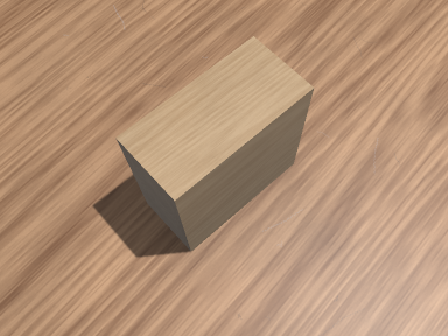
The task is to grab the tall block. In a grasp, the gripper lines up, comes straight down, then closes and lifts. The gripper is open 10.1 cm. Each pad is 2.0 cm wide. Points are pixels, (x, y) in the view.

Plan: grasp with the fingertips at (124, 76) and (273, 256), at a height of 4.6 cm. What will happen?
It's held firmly, and lifts cleanly.
